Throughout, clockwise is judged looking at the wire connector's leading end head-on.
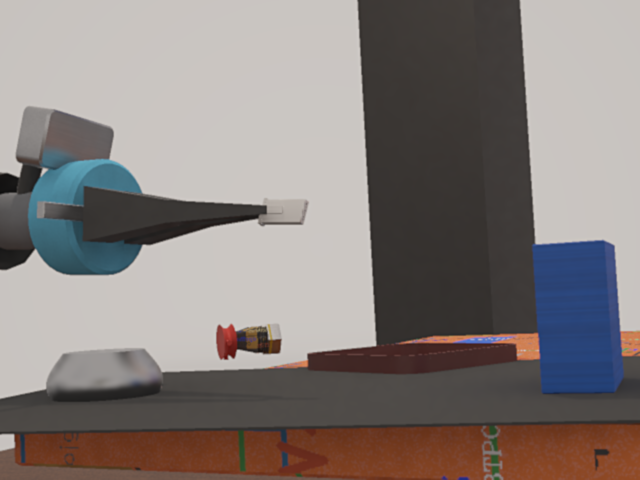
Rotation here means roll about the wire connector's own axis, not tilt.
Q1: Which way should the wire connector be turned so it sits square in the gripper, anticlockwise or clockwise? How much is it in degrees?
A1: Anticlockwise, 21°

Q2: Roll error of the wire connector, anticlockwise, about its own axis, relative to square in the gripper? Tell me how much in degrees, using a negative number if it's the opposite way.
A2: -21
